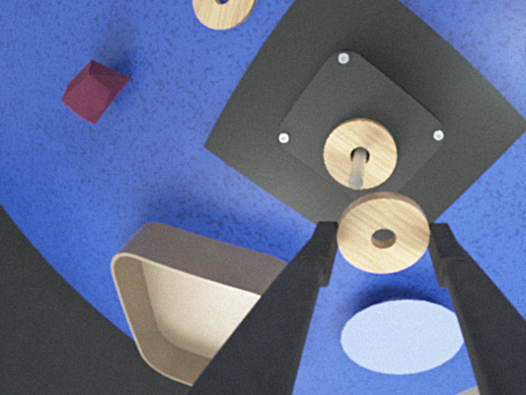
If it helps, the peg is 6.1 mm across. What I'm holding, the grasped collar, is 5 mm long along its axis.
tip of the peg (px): (355, 182)
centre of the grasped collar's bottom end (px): (383, 231)
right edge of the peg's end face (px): (363, 183)
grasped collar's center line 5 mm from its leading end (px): (383, 238)
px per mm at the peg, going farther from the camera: 2.3
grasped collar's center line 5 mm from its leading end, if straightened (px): (383, 238)
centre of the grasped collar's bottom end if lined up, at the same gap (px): (353, 197)
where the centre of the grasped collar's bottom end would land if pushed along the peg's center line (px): (382, 213)

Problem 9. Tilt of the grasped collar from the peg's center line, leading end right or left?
left

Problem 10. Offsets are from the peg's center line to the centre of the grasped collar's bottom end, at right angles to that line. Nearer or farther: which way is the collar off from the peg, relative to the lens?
Farther

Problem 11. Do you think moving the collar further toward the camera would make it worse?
No
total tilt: 3 degrees
